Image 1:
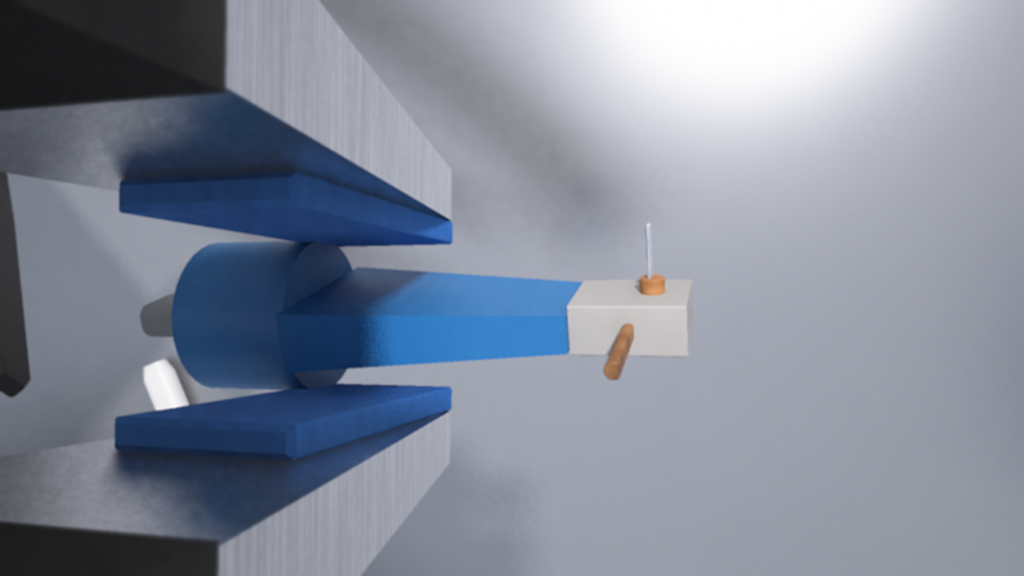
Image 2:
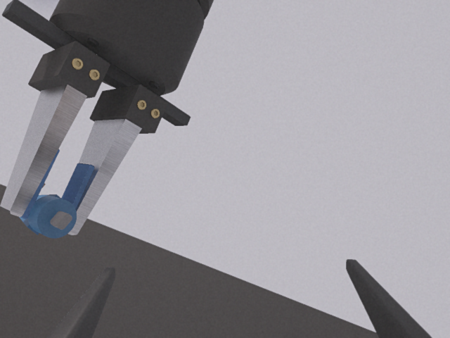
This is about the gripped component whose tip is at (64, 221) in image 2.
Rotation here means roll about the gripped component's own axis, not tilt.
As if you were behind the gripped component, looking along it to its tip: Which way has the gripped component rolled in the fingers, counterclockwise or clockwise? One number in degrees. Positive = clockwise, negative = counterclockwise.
-18
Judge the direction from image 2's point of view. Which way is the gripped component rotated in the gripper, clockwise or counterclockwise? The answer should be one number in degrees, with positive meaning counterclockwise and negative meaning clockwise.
-18
